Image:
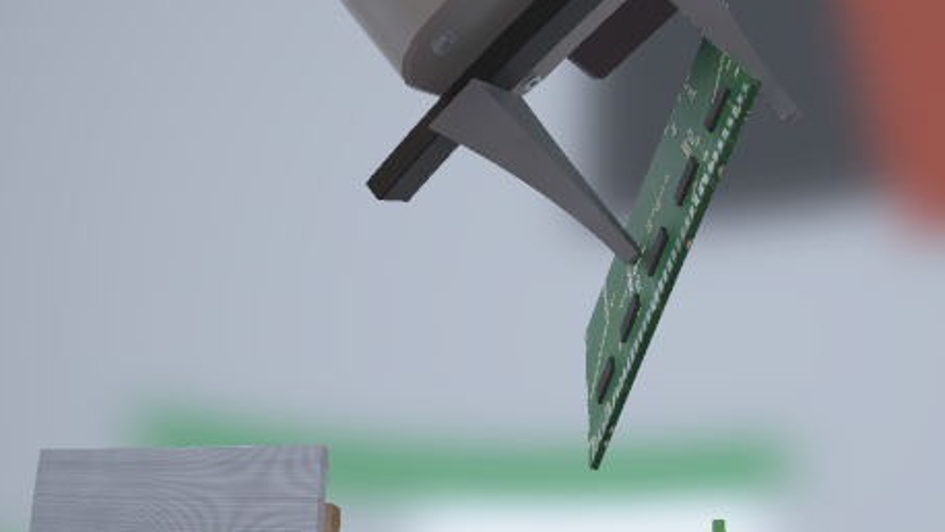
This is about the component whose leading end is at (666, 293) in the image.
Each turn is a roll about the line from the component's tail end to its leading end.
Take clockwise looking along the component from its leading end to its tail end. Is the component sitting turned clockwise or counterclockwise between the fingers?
Counterclockwise
